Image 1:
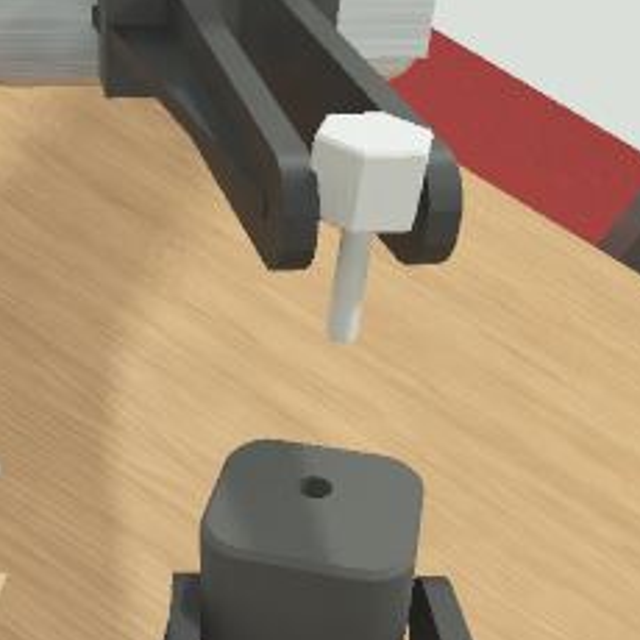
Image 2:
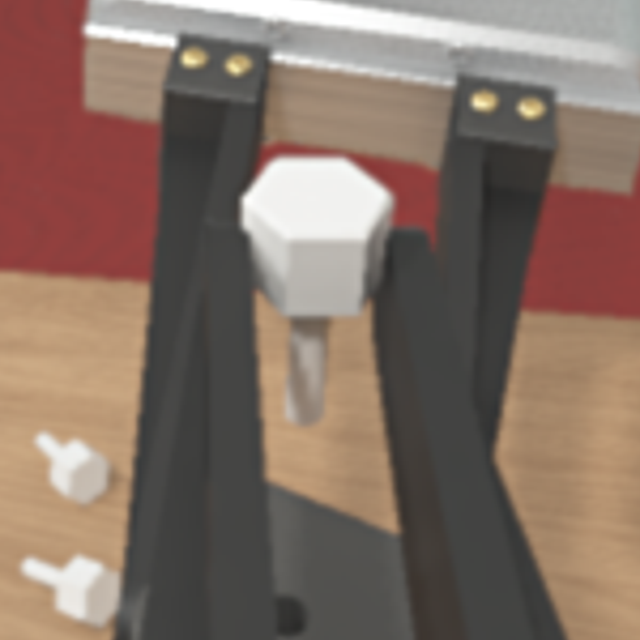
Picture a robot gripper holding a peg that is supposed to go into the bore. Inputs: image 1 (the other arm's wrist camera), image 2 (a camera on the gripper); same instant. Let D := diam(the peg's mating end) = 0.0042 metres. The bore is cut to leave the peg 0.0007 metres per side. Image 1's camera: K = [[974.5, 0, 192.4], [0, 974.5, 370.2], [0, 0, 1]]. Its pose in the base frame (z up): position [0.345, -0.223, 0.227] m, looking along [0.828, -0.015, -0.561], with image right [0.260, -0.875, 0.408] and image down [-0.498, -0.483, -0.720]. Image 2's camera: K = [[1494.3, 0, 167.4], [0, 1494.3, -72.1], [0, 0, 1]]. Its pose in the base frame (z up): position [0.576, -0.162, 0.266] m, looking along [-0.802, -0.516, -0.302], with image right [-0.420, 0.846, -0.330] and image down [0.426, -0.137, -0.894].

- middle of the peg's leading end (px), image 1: (340, 335)
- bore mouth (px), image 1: (314, 487)
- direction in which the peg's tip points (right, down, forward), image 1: [-0.06, 0.82, 0.57]
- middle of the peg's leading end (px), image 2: (304, 414)
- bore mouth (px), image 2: (285, 615)
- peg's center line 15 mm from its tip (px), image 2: (311, 304)
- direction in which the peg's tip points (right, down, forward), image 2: [-0.01, 0.90, 0.43]
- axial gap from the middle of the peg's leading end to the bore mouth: 28.6 mm
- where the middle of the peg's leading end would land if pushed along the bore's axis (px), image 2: (277, 584)
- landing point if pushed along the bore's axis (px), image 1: (326, 503)
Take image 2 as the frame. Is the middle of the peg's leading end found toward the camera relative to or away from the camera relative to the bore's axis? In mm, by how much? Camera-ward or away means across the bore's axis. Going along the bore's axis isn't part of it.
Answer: 3.9 mm away
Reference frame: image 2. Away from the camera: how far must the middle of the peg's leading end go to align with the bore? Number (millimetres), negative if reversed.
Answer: -3.9
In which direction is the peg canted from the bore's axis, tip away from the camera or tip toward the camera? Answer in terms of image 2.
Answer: toward
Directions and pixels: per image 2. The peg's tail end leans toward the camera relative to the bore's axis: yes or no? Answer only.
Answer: no
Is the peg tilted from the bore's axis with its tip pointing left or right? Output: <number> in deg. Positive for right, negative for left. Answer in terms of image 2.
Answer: +4
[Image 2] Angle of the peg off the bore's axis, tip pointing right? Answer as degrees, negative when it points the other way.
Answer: +4
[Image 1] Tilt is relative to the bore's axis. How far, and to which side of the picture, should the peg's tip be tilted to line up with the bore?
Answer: 4° to the right
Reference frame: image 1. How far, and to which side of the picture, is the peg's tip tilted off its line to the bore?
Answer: 4° to the left
